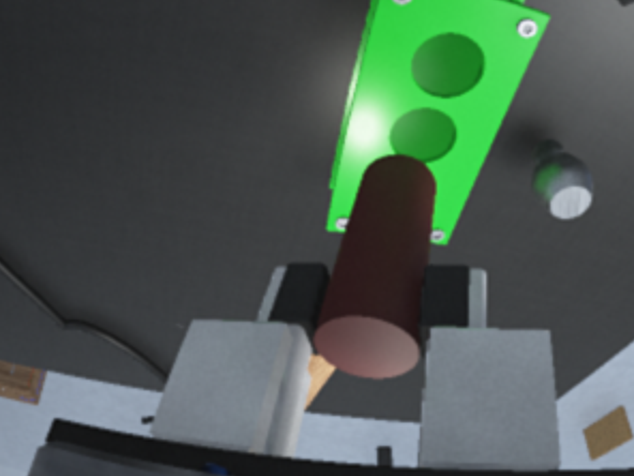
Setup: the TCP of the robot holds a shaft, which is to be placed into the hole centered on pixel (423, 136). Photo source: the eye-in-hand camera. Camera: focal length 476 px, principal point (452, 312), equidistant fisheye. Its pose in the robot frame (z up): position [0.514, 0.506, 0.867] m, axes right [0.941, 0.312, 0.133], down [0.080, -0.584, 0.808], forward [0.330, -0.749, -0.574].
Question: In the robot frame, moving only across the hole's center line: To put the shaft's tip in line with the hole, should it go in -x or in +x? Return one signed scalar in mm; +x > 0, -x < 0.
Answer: 8.6
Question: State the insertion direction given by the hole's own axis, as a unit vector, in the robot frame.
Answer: [0.00, 0.00, -1.00]
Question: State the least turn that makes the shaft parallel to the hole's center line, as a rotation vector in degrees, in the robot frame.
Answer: [0, 11, 0]
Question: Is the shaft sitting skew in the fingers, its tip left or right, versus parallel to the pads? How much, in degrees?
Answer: 0 deg
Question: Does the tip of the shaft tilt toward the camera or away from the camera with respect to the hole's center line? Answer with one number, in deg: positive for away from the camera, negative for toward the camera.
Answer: 4
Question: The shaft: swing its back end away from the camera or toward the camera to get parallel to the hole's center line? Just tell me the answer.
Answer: Away
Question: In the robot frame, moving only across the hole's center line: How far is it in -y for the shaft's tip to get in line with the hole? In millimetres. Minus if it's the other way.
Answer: -2.5
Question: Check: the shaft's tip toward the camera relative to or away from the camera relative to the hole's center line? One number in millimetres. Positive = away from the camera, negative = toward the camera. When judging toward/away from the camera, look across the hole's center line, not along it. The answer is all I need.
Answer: -0.7
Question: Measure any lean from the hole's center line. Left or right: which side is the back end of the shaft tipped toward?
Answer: Left
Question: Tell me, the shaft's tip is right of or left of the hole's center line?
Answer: Left
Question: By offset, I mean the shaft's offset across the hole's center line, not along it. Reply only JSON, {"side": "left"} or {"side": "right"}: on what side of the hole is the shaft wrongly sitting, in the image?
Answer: {"side": "left"}
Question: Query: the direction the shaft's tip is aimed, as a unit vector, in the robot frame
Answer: [0.19, -0.01, -0.98]
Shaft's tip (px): (398, 186)
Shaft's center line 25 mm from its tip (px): (385, 247)
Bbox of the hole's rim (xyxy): [389, 107, 457, 163]
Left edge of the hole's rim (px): (389, 141)
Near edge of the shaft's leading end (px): (394, 153)
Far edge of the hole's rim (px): (426, 163)
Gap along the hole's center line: 24.3 mm
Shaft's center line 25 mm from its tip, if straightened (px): (404, 251)
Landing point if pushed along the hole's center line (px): (394, 138)
